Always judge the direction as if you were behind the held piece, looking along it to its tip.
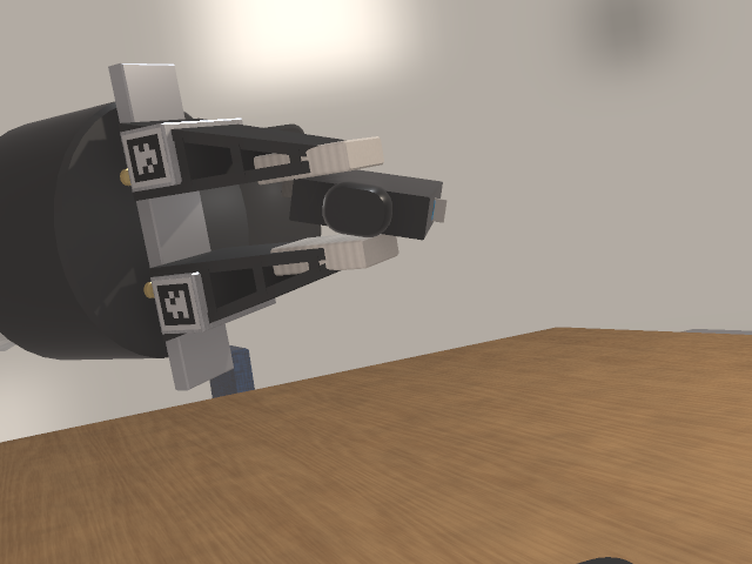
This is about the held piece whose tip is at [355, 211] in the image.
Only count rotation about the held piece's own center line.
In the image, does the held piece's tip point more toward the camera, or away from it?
toward
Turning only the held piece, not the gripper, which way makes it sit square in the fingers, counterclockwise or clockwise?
clockwise
